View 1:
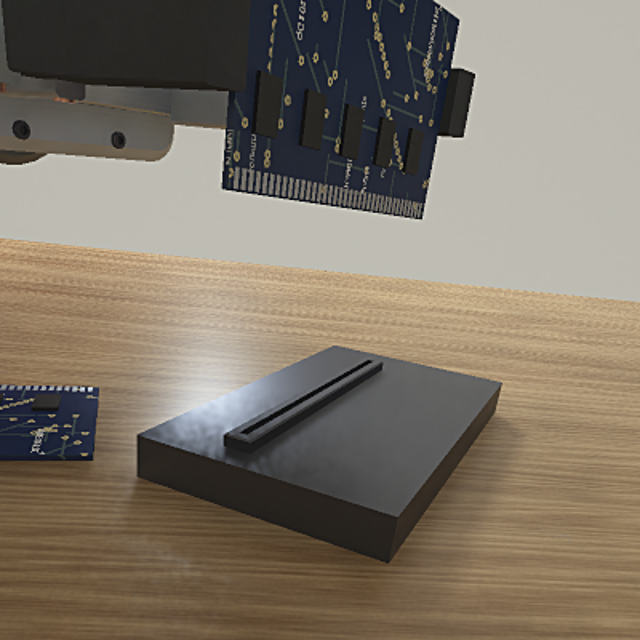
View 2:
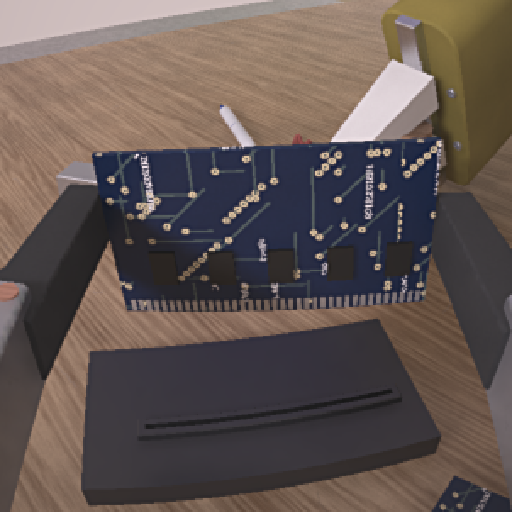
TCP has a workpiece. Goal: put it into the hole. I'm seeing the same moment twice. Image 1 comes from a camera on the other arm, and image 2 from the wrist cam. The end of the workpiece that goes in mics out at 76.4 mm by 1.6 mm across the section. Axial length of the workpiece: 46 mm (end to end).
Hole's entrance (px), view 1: (319, 390)
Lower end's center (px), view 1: (341, 207)
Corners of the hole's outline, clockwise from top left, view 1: (242, 430), (366, 360), (372, 362), (250, 432)
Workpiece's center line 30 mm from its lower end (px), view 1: (363, 52)
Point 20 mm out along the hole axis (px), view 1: (328, 311)
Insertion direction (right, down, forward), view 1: [-0.10, 0.89, 0.44]
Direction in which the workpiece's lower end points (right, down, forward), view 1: [-0.13, 0.91, 0.39]
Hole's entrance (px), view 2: (272, 413)
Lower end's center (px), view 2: (274, 309)
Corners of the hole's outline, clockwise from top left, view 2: (149, 423), (387, 389), (389, 393), (149, 428)
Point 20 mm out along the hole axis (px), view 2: (273, 370)
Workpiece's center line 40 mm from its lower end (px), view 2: (265, 170)
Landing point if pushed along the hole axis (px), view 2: (272, 413)
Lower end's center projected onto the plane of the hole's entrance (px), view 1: (319, 390)

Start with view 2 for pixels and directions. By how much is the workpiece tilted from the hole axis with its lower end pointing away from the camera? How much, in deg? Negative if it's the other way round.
1

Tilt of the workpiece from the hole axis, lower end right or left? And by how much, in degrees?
Right, 3 degrees

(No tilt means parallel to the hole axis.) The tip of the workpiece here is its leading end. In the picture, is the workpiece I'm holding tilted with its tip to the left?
No

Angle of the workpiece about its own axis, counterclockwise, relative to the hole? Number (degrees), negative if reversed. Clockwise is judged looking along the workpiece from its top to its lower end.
-12

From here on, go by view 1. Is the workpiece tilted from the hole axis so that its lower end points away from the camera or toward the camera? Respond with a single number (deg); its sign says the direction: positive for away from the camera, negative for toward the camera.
-3
